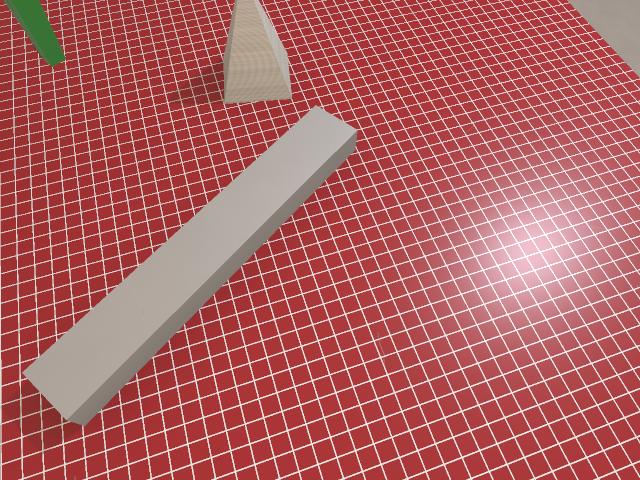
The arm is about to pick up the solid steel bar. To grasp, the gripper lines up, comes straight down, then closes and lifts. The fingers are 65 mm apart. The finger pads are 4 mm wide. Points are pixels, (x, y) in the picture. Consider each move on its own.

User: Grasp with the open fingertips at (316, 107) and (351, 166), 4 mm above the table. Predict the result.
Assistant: It slips out as the fingers close.

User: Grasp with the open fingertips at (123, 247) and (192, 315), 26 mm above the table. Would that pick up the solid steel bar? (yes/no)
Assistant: no
